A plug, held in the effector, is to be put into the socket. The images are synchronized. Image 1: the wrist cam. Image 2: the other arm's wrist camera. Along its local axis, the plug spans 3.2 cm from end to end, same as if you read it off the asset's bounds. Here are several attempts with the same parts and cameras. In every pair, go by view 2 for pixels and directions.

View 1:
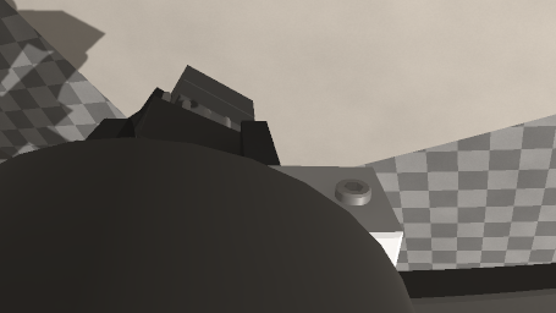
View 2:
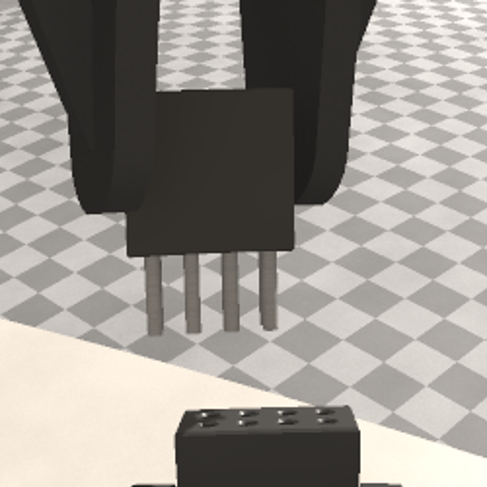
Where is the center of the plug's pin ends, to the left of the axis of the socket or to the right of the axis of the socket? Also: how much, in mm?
left, 6.9 mm

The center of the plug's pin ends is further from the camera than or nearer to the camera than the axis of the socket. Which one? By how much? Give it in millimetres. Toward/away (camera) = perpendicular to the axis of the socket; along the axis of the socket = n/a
further, 7.0 mm

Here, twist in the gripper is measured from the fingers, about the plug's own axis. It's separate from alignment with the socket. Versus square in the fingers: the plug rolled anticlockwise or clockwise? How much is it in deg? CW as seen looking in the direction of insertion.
clockwise, 24 degrees

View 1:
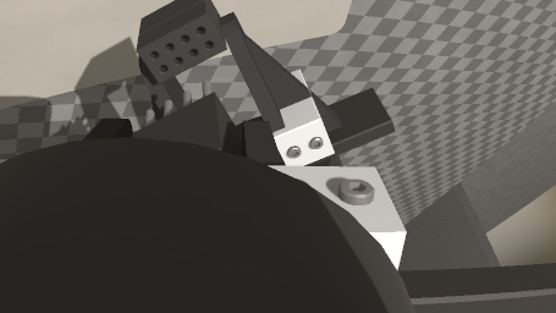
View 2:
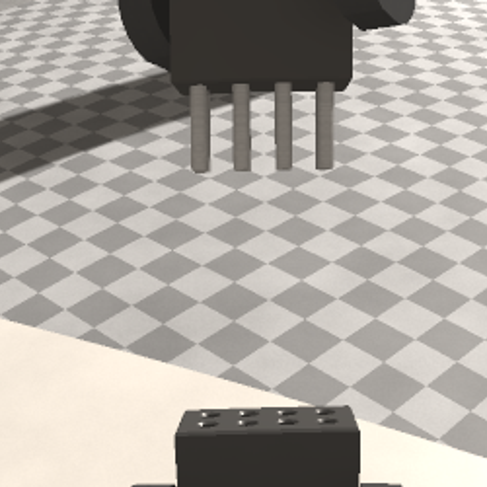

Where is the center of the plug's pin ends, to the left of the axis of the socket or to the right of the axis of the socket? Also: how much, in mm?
right, 0.1 mm

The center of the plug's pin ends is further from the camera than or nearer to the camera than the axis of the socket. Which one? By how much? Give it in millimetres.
0.0 mm

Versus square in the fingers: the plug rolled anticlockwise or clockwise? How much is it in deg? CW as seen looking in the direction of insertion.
anticlockwise, 28 degrees

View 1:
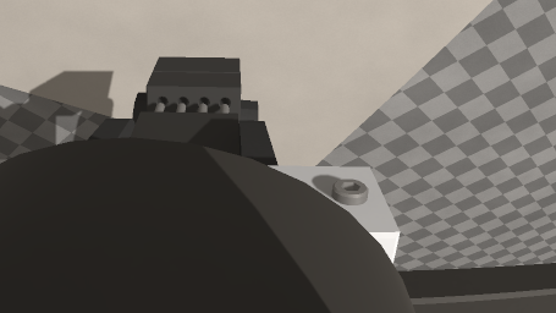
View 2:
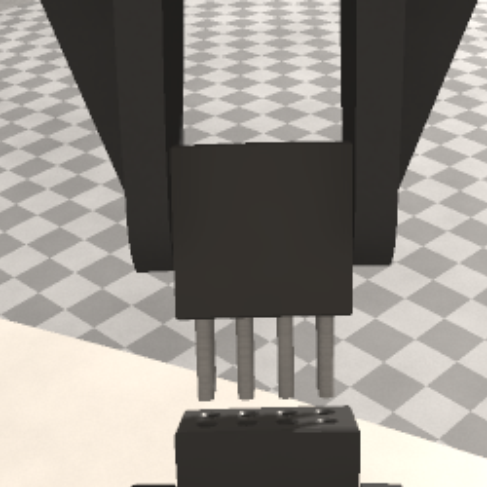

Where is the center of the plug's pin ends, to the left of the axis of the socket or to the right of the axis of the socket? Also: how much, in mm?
0.0 mm

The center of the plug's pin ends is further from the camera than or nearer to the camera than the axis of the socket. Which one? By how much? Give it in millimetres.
0.0 mm

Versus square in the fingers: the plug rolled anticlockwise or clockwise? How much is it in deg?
0 degrees
